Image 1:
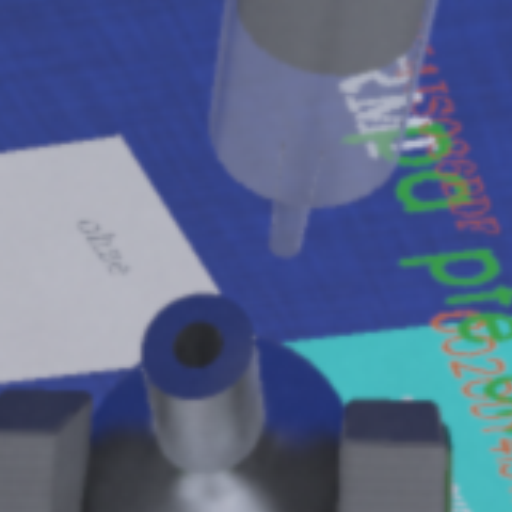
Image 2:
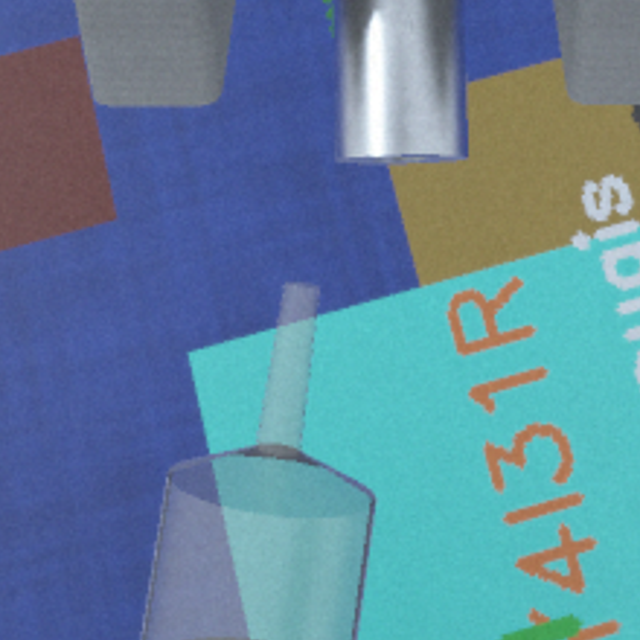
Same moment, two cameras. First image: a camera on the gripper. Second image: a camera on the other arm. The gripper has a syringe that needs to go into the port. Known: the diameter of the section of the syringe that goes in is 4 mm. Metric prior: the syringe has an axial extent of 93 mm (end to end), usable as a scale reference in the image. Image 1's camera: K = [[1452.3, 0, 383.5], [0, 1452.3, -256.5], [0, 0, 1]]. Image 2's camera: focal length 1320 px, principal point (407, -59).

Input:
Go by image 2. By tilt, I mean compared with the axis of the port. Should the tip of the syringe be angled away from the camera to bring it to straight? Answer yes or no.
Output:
yes
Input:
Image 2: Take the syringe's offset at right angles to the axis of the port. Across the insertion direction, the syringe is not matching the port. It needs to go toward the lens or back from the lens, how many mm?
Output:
Toward the lens, 5 mm.
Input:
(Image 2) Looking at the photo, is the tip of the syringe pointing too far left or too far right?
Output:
It's pointing too far right.
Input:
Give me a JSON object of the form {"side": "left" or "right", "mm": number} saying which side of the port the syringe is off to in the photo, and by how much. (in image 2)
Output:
{"side": "left", "mm": 9}
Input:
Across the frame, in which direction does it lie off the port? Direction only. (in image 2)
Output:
left
